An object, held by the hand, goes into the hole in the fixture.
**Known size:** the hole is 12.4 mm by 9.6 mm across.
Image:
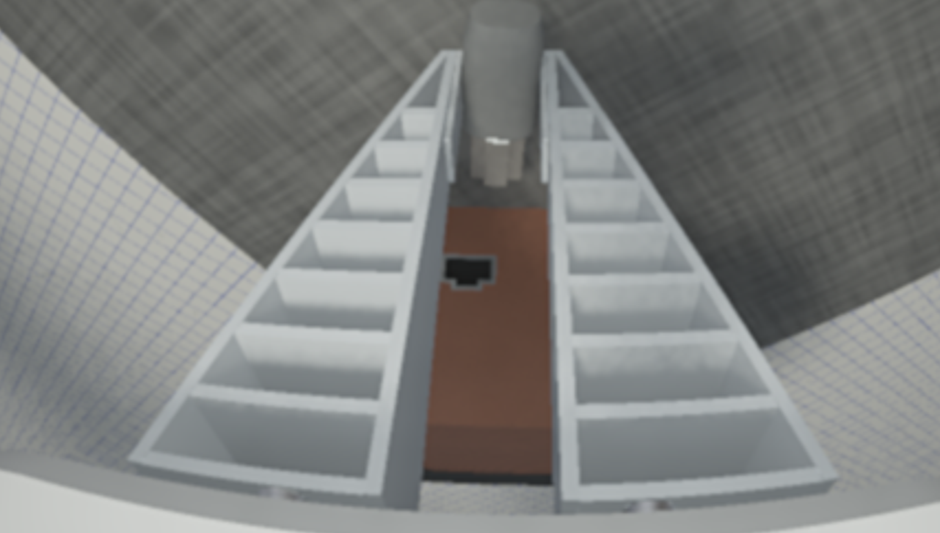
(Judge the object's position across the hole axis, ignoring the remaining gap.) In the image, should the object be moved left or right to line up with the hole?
Left
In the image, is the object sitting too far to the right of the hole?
Yes
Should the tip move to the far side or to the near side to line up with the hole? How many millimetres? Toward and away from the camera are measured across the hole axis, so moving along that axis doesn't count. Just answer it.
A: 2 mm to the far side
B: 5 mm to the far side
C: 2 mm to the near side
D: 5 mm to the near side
D
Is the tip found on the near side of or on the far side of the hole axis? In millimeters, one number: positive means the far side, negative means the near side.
+5
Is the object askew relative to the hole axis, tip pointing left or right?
left
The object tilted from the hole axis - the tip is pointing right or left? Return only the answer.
left
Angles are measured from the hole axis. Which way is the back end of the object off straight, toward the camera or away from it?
Toward the camera, by 6°.
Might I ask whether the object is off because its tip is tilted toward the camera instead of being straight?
No
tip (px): [496, 168]
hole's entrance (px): [468, 269]
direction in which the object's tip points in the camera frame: [-0.07, 0.74, 0.67]
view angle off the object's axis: 42°
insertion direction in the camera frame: [-0.02, 0.80, 0.60]
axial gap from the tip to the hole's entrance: 31 mm
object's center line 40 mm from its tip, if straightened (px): [495, 21]
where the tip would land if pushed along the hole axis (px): [497, 255]
